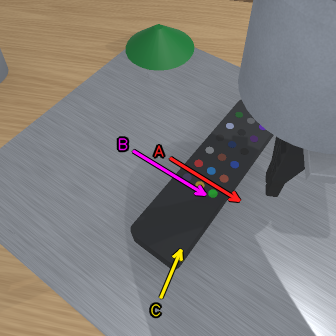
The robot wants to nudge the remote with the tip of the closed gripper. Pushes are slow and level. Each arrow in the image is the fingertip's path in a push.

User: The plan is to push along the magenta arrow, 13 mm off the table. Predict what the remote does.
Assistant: It slides, and turns counterclockwise by about 20° (seen from above).
